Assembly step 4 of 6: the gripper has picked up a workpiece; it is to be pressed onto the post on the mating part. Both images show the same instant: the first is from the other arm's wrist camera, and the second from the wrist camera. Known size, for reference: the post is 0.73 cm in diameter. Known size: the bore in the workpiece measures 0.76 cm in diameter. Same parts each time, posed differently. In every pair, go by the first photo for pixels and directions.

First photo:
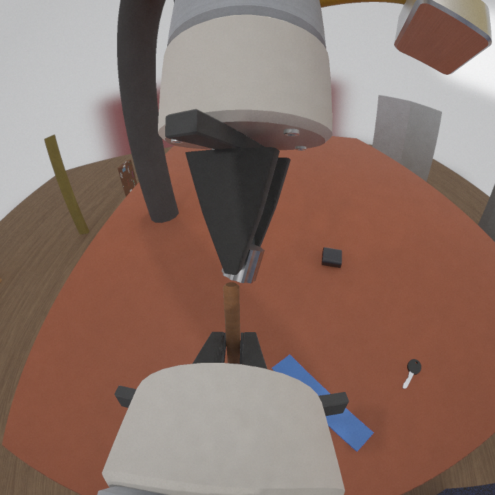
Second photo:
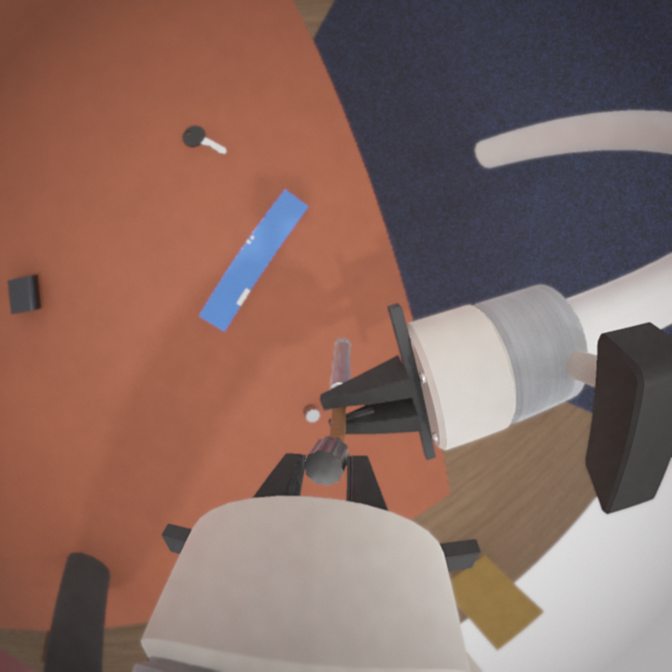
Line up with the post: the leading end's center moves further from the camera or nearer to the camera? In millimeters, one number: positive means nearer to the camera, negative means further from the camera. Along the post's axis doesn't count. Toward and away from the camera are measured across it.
+0.9
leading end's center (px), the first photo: (238, 276)
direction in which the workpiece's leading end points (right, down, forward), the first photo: [-0.27, 0.94, 0.19]

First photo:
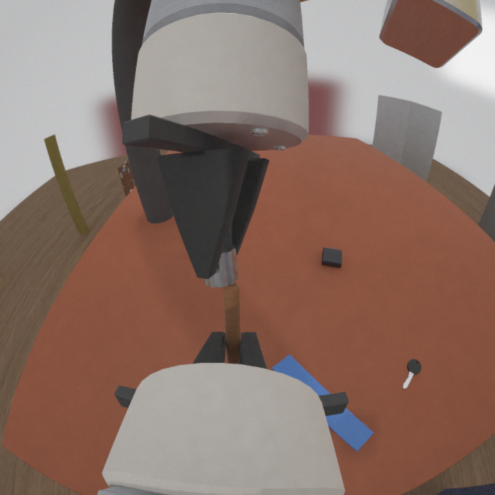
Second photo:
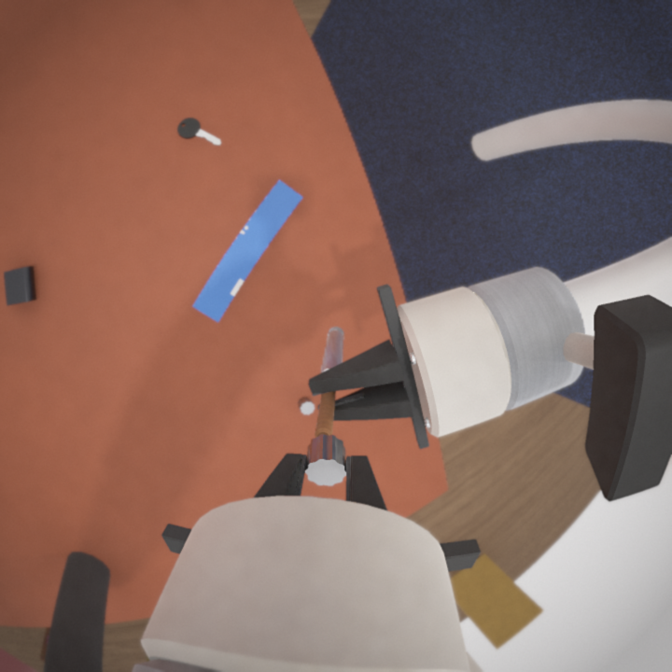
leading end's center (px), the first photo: (221, 279)
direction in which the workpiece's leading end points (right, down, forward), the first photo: [0.08, 0.95, 0.30]

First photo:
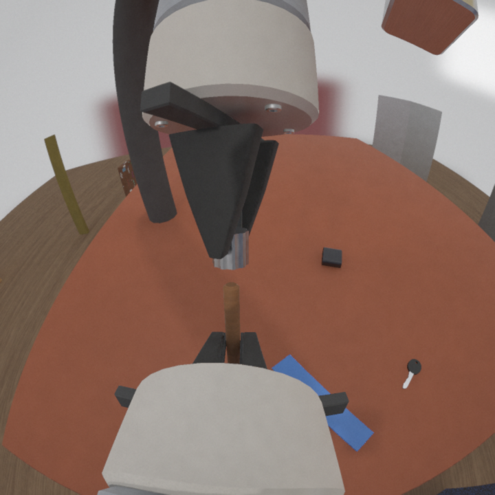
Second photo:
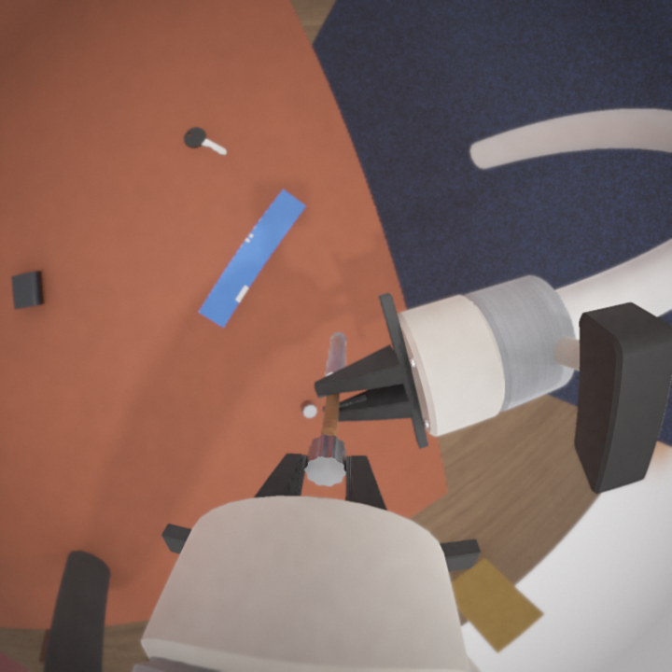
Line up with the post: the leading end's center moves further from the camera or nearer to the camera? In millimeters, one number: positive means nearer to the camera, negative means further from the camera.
0.0
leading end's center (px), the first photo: (230, 263)
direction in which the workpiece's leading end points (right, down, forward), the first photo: [0.00, 0.96, 0.28]

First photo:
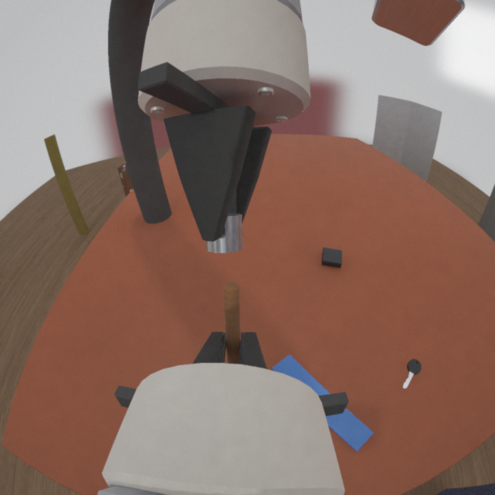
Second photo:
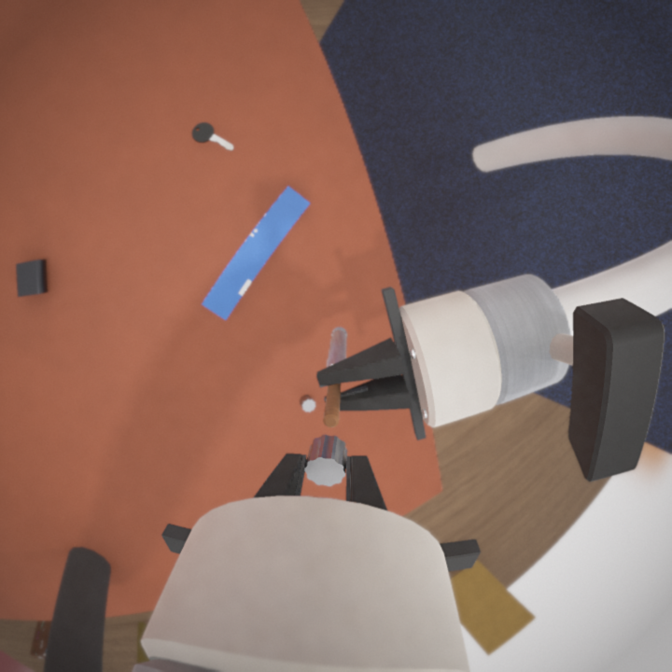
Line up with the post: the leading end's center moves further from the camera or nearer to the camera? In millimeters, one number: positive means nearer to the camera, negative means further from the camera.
+1.0
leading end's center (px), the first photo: (224, 248)
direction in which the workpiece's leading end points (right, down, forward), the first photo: [0.02, 0.97, 0.23]

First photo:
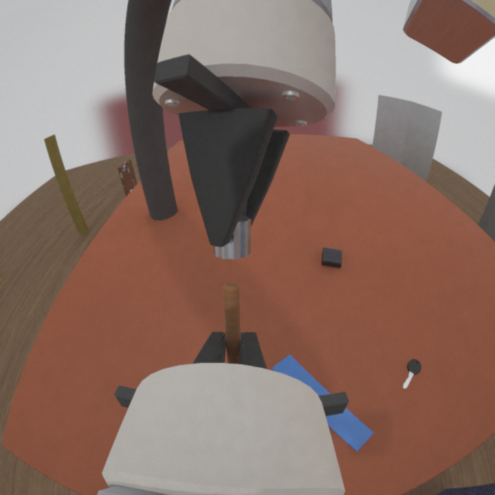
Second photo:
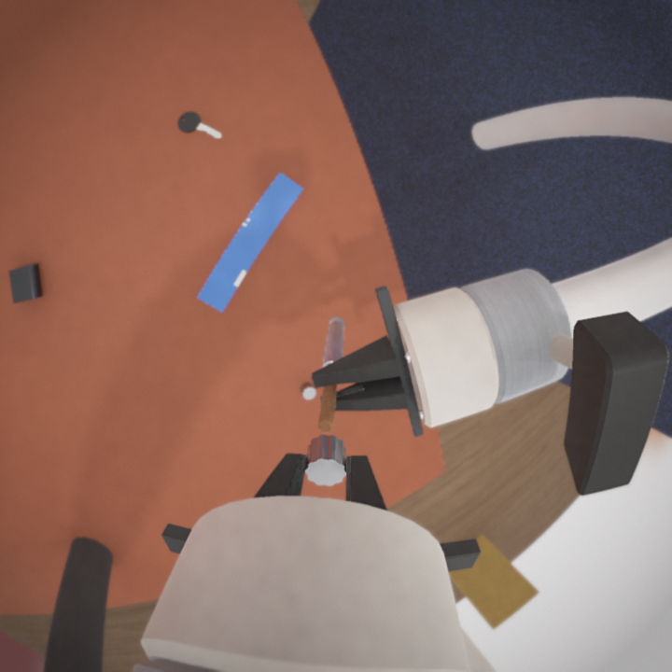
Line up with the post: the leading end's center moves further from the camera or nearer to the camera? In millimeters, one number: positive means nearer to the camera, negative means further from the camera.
-1.9
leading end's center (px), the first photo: (232, 252)
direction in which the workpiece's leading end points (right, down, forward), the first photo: [0.00, 0.95, 0.32]
